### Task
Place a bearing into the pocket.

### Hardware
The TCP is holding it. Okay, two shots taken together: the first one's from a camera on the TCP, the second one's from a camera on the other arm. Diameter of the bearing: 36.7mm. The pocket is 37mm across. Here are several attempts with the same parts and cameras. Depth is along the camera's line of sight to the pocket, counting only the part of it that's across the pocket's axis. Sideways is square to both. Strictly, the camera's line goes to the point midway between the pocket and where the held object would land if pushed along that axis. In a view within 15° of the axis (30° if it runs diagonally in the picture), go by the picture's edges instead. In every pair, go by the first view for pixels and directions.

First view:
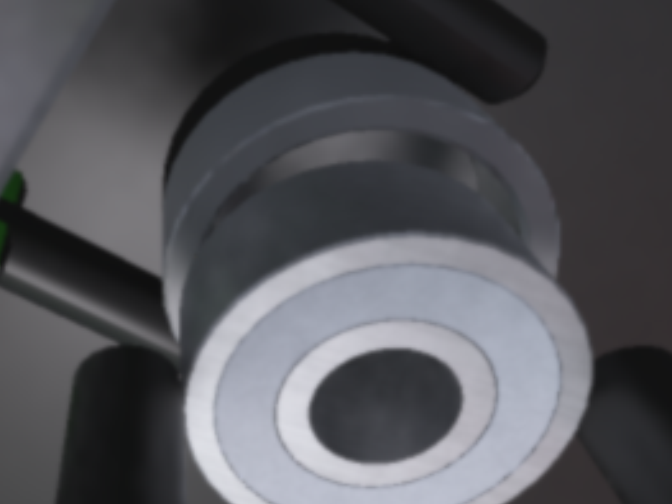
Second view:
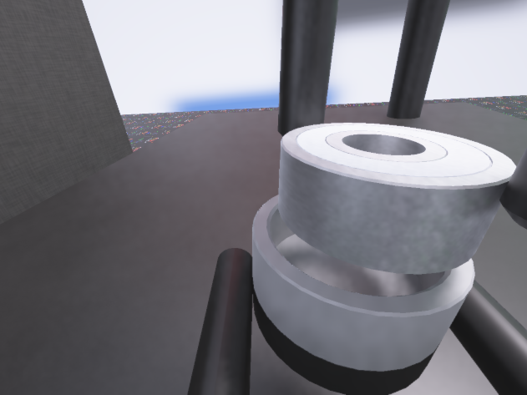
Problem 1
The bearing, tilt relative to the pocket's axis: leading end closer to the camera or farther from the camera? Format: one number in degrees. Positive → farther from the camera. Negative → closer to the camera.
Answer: 0.0

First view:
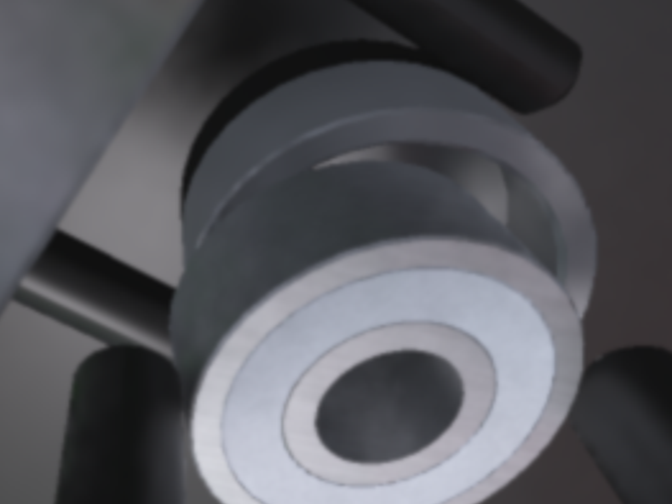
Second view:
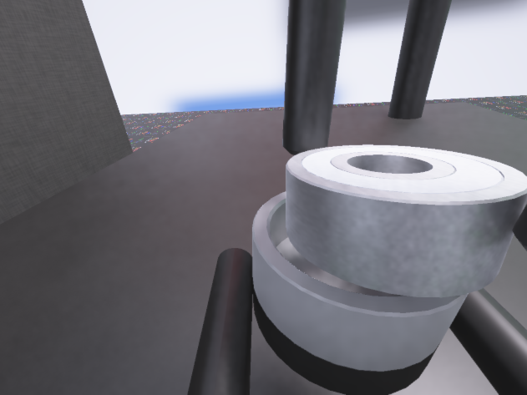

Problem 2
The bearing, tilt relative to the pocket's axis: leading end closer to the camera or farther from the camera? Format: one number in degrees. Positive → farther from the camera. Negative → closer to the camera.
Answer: -3.9

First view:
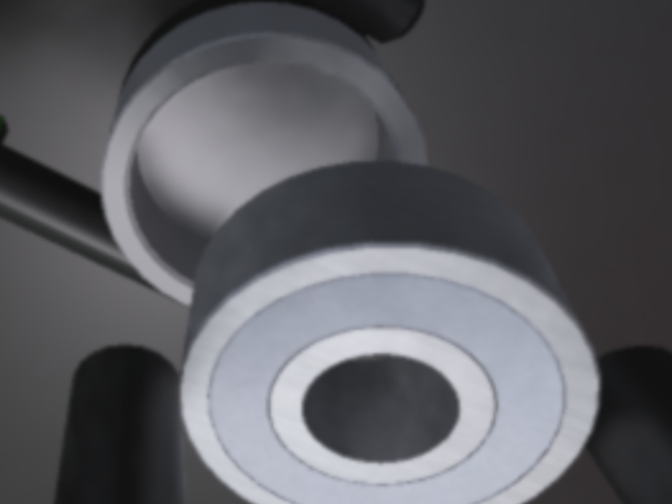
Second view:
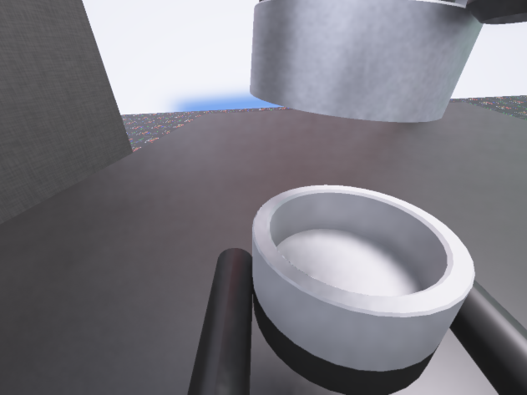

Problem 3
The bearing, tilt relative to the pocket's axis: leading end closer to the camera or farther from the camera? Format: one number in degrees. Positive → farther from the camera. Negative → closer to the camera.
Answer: -0.9
